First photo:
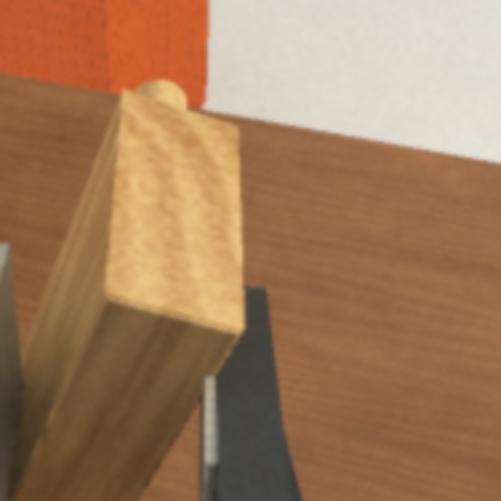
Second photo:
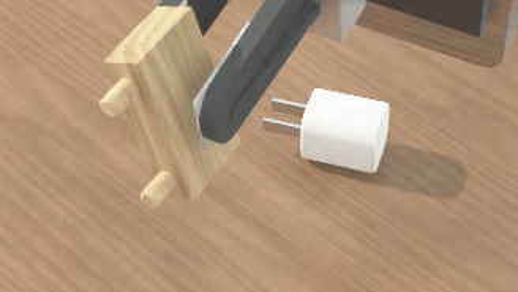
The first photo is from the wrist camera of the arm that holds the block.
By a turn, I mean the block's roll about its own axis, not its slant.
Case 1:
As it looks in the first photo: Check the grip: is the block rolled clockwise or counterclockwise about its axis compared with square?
clockwise
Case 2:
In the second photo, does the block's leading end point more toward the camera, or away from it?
toward
